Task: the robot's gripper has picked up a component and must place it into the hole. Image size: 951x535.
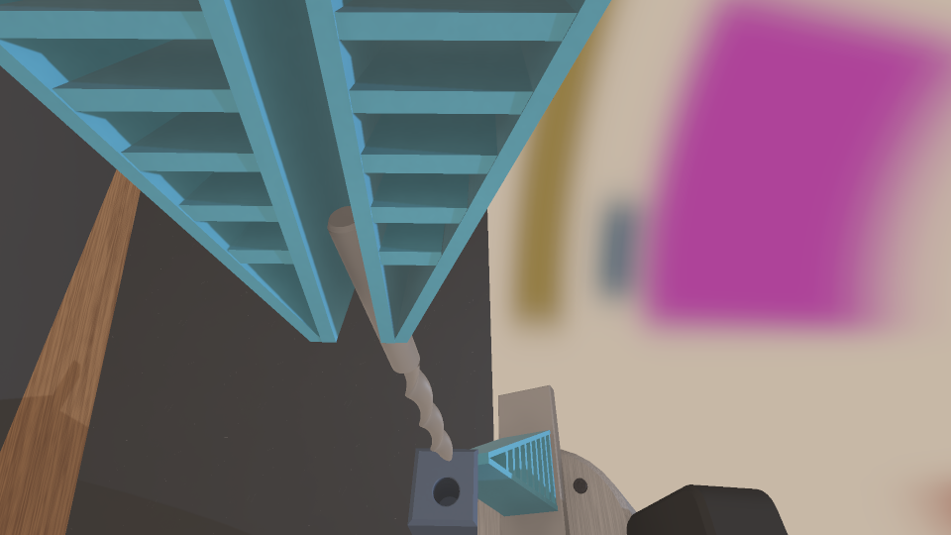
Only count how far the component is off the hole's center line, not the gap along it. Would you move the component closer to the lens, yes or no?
Yes
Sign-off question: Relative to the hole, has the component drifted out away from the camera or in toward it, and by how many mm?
Out away from the camera, 3 mm
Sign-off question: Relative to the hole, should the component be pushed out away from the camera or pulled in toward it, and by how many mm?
In toward the camera, 3 mm
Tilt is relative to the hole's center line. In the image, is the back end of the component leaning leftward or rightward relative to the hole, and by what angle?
Leftward, 6°
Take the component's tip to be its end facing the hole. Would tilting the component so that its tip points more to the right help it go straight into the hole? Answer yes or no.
no
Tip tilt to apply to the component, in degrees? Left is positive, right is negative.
+6°
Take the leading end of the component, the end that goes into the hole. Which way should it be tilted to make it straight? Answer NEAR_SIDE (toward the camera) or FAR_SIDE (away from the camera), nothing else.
FAR_SIDE
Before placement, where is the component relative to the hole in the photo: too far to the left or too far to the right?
It's too far to the right.
